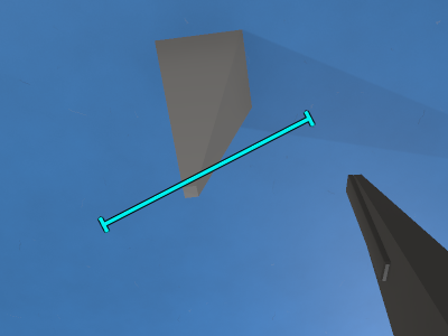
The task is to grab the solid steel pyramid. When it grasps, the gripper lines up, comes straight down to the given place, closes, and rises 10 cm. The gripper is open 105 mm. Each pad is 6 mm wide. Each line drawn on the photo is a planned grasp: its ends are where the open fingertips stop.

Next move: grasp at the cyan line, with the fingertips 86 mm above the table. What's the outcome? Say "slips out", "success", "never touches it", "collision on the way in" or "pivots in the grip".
slips out
